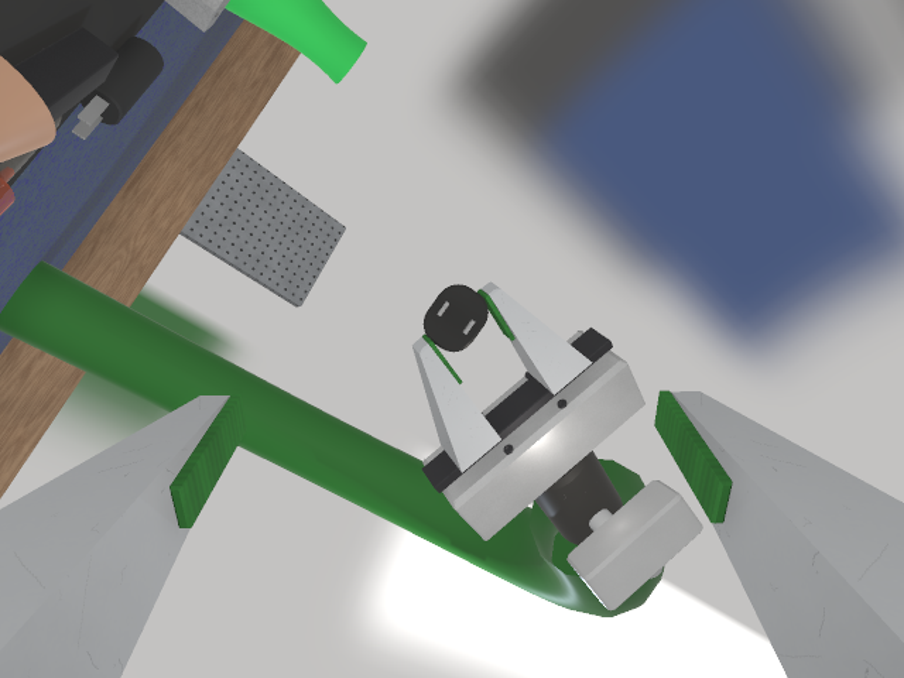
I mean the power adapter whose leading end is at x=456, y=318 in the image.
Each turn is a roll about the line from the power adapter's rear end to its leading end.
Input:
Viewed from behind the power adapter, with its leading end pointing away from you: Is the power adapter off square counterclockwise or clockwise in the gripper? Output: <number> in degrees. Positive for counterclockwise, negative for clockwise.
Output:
-15.4
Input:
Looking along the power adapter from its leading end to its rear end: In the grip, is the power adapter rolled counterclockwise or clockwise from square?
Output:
counterclockwise
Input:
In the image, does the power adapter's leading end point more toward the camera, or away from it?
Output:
toward
